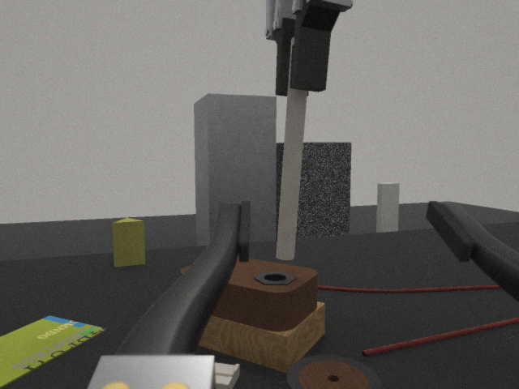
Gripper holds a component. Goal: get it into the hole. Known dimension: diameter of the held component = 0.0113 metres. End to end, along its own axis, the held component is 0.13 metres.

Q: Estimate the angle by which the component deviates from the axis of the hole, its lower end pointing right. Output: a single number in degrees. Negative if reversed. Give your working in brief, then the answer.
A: Lower end at (285, 257)
50 mm back along its center line: (290, 178)
If it were straight, that would be at (285, 177)
The difference has a component of 5.3 px right
At about 1.64 px/mm, that's 5.3 / 1.64 = 3.2 mm
Its rear end leans asin(3.2 / 50) = 4° that way, so its lower end points left
=> -4
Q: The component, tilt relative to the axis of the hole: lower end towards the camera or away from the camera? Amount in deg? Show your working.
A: If it were straight, the component would be seen about 75° from end-on
It's seen about 70° from end-on
Its rear end leans 75 - 70 = 5° towards the camera, so its lower end points away from the camera
=> Away, 5°
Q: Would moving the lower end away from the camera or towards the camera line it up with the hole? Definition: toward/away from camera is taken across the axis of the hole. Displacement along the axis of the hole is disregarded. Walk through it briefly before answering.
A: Lower end at (285, 257), hole at (275, 277)
Gap along the axis ≈ 9.5 mm
Pushed straight in, it lands at (285, 271)
Its miss has a component of 5.6 px away from the camera
Scale that way ≈ 0.5 px/mm
Offset = 5.6 / 0.5 = 11.2 mm
=> Towards
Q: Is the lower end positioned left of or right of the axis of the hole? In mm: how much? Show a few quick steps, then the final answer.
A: Lower end at (285, 257), hole at (275, 277)
Gap along the axis ≈ 9.5 mm
Pushed straight in, it lands at (285, 271)
Its miss has a component of 10.0 px right
Scale that way ≈ 1.62 px/mm
Offset = 10.0 / 1.62 = 6.2 mm
=> Right, 6.2 mm
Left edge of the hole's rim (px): (263, 277)
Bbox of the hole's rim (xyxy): [263, 273, 286, 280]
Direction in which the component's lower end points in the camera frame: [-0.06, 0.98, 0.18]
